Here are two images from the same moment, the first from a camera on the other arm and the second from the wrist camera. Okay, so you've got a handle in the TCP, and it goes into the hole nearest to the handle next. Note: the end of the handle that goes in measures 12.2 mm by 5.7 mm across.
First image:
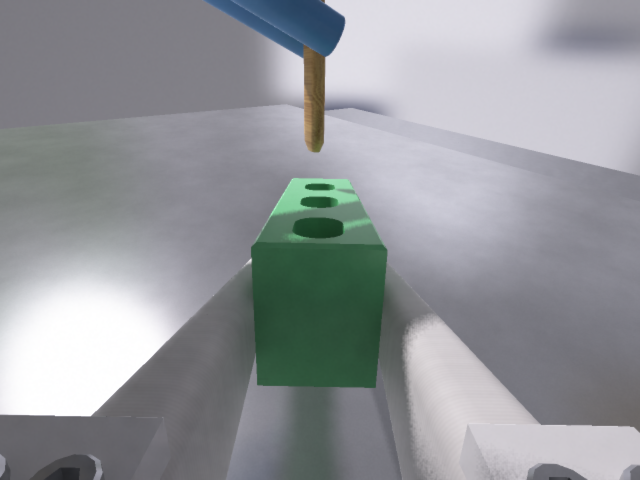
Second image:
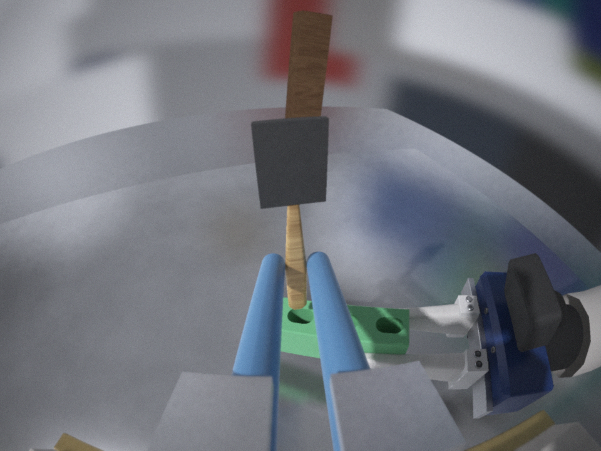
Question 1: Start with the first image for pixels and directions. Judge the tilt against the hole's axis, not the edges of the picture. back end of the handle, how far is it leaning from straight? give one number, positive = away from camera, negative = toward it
-7°

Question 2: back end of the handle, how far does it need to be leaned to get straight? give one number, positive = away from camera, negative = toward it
+7°

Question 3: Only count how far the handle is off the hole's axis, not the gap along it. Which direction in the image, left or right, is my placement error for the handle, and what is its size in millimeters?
Left, 3 mm

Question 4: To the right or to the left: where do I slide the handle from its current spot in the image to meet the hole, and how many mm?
To the right, 3 mm
